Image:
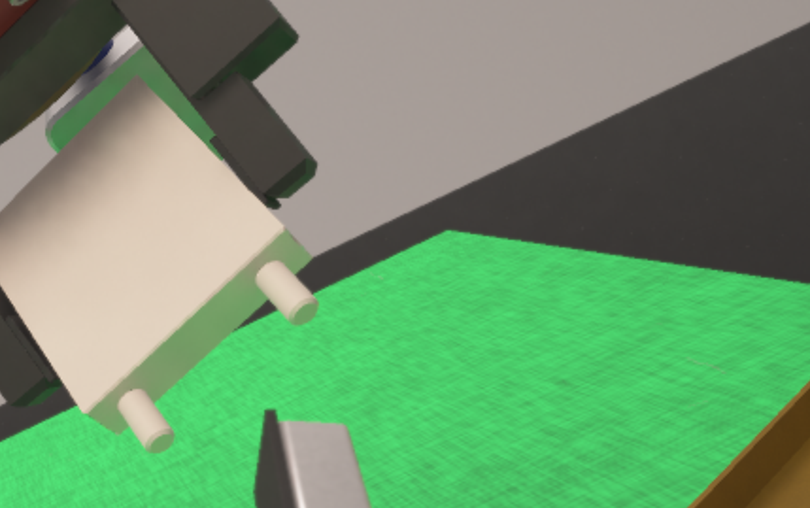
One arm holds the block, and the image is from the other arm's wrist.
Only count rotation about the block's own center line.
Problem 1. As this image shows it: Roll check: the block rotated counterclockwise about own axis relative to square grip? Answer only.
no
